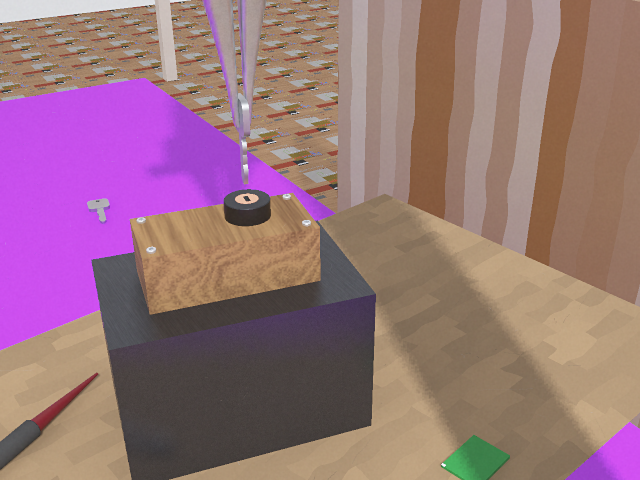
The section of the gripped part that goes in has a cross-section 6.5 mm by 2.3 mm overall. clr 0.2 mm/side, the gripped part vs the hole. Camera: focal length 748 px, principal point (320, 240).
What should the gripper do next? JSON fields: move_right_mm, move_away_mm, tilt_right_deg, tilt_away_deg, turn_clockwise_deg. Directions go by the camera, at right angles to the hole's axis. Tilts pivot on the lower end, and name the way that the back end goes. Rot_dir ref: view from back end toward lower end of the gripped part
{"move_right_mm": 0.1, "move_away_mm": 0.0, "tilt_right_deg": 0, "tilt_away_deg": 0, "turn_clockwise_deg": 0}
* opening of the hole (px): (246, 198)
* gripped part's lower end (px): (245, 183)
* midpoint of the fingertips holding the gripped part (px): (242, 125)
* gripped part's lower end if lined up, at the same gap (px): (245, 183)
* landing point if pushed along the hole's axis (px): (246, 198)
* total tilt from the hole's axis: 0°
